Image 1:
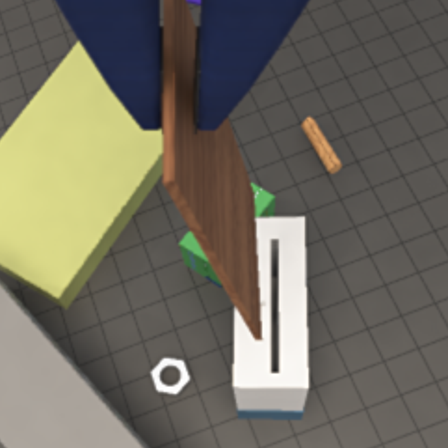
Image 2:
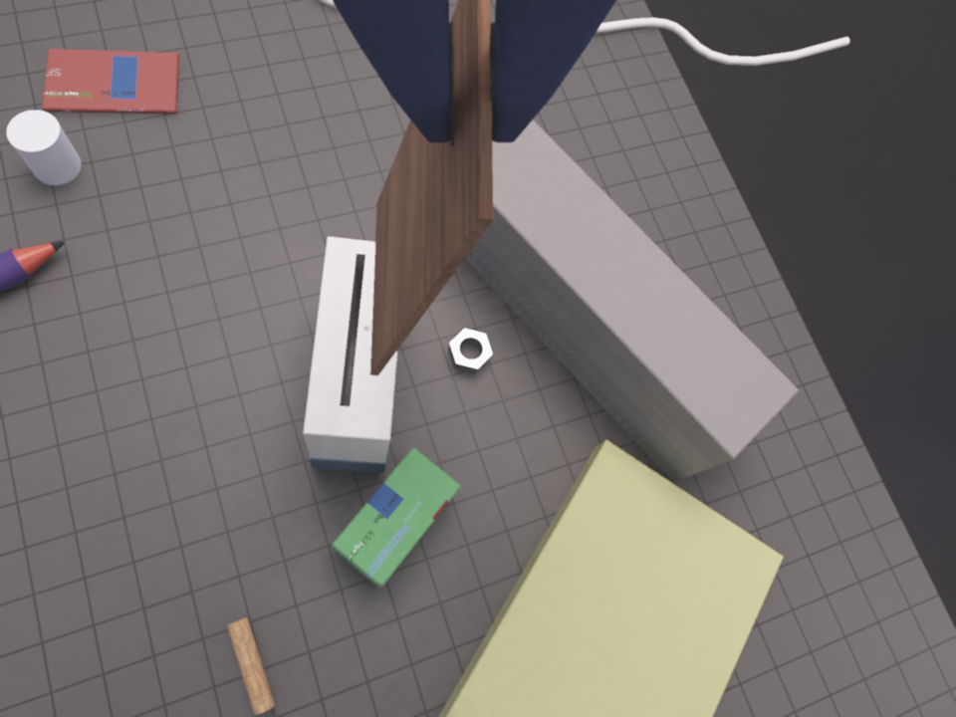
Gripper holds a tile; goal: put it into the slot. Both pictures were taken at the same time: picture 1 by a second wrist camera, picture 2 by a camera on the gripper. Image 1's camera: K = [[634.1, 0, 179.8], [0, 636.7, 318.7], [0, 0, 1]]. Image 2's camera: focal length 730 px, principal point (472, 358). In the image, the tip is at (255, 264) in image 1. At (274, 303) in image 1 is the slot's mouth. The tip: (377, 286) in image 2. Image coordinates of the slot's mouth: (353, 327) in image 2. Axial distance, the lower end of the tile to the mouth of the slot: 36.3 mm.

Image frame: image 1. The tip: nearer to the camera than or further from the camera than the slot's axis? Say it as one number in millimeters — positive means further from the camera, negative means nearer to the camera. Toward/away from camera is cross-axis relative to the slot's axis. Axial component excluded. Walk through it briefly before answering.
Image 1: tip at (255, 264), slot at (274, 303)
Image 2: tip at (377, 286), slot at (353, 327)
Let g be the gap along the axis, d the offset away from image 1's camera, and s the offset to the right in image 1
s ≈ -7.2 mm
In image 1 it looks 13.1 mm out along the axis: 0.36 g + 0.93 d + 0.04 s = 13.1
In image 2 it looks 12.0 mm out along the axis: 0.36 g - 0.93 d + 0.09 s = 12.0
Solving: g = 36.2 mm, d = 0.4 mm
Answer: 0.4
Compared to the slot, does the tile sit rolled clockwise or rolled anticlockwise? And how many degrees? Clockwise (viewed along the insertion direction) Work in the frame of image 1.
Anticlockwise, 3 degrees
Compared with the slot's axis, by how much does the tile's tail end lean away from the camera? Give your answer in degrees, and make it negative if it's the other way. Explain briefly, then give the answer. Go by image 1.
Tip at (255, 264)
50 mm back along its center line: (221, 186)
If it were straight, that would be at (252, 185)
The difference has a component of 1.0 px further from the camera
At about 3.26 px/mm, that's 1.0 / 3.26 = 0.3 mm
Its tail end leans asin(0.3 / 50) = 0° that way
Answer: 0
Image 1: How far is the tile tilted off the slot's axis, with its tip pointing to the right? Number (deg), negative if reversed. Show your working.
Tip at (255, 264)
50 mm back along its center line: (221, 186)
If it were straight, that would be at (252, 185)
The difference has a component of 31.1 px to the left
At about 3.74 px/mm, that's 31.1 / 3.74 = 8.3 mm
Its tail end leans asin(8.3 / 50) = 10° that way, so its tip points to the right
Answer: 10
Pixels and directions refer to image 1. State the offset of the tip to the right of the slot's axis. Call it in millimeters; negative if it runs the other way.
-7.2
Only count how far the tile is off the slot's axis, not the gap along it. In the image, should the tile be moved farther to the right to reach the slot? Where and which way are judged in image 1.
Yes
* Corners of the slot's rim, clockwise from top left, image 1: (270, 239), (278, 239), (279, 373), (270, 372)
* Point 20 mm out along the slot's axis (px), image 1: (275, 283)
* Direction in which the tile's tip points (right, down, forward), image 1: [0.29, 0.34, 0.90]
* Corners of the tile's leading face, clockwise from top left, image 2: (376, 203), (384, 204), (378, 376), (369, 375)
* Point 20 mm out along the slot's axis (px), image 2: (353, 304)
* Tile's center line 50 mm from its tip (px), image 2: (419, 205)
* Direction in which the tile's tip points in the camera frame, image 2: [-0.31, 0.29, 0.90]
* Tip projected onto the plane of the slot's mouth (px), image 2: (374, 330)
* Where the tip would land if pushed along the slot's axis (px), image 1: (256, 302)
